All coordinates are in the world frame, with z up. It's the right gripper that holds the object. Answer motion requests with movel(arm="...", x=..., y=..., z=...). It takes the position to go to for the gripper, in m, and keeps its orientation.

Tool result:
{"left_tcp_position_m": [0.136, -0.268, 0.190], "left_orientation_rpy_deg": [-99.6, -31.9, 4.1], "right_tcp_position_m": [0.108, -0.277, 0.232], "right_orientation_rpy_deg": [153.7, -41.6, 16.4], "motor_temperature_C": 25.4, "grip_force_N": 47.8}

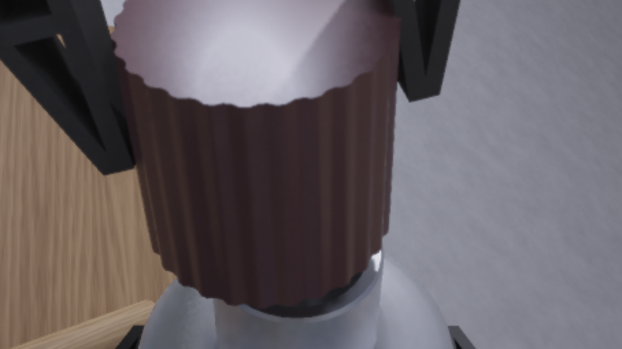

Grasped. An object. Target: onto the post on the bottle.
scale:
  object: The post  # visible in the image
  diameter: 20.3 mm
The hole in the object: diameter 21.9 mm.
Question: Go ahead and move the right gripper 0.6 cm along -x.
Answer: movel(arm="right", x=0.102, y=-0.277, z=0.232)
